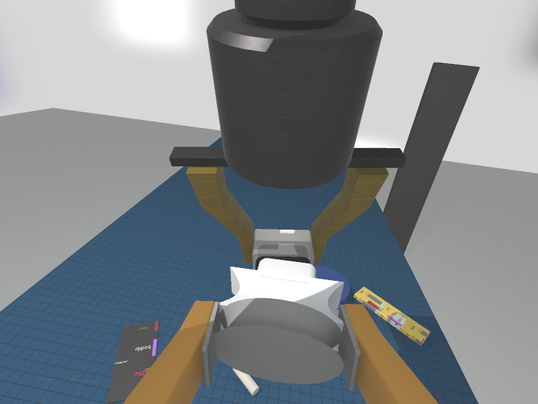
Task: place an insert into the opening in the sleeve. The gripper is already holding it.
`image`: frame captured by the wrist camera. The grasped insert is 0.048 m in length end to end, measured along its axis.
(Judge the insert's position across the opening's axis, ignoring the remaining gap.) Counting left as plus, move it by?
2.5 mm
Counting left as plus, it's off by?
-2.5 mm
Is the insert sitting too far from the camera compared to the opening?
No
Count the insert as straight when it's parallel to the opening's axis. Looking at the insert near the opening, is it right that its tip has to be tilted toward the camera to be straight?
Yes
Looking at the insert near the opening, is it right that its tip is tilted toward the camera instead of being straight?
No
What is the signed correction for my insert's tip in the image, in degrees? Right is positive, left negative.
-8°
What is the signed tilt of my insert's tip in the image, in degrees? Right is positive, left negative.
8°
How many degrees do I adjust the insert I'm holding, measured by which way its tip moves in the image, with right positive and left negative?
-8°
